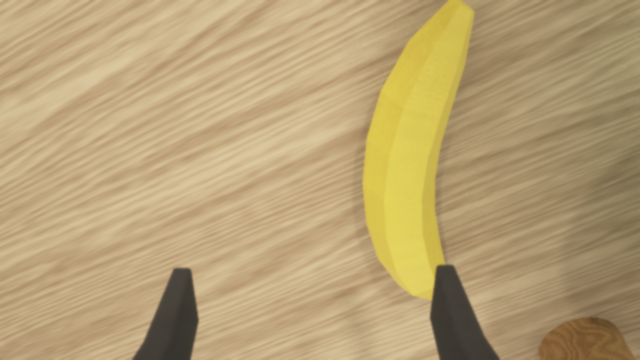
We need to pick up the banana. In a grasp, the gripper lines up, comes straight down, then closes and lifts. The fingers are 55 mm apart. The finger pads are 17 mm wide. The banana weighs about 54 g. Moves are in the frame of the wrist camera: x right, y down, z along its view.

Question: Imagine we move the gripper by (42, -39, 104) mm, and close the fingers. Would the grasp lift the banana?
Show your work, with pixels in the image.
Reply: Open fingertips: (351, 148) and (488, 147)
Their height above the table: 4 mm
Way in: clear.
The fingers overlap it by 21 mm from their tips.
Width at the pads: 29 mm
Once gripped, the pads press on it head-on.
Weight: about 54 g
Center of mass: (410, 179), 14 mm horizontally from the middle of where it's gripped
The pads can hold that.
Answer: Yes
